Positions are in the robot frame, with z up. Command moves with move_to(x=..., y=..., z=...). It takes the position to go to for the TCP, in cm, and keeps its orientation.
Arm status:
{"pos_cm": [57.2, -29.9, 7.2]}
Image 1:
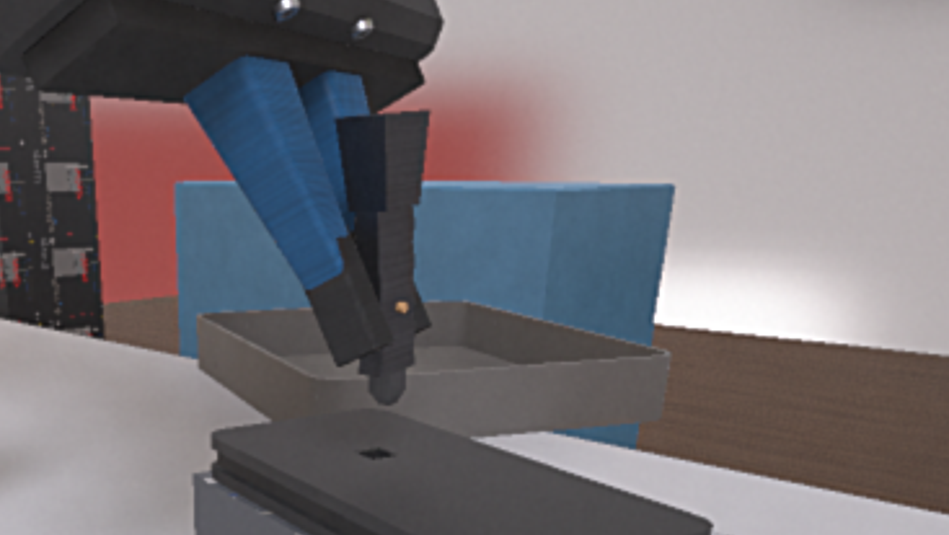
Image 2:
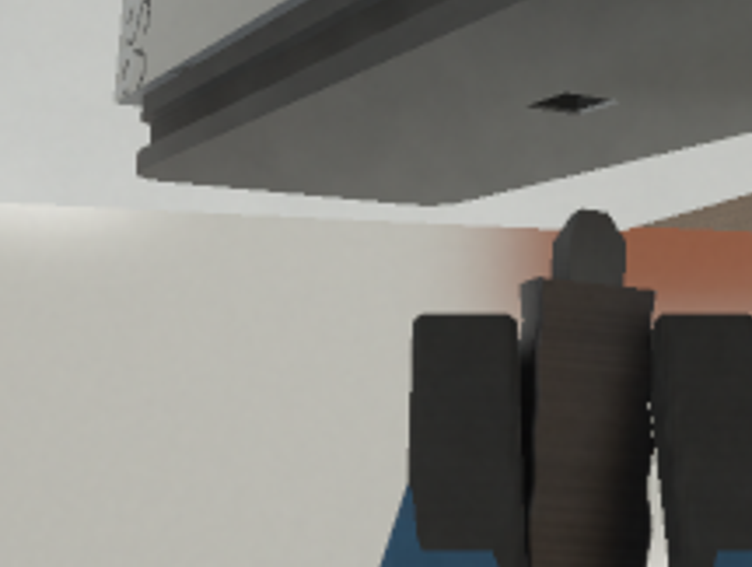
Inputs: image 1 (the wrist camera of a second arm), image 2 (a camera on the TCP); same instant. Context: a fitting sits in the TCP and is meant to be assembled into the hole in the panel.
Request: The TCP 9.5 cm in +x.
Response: move_to(x=66.7, y=-29.9, z=7.2)
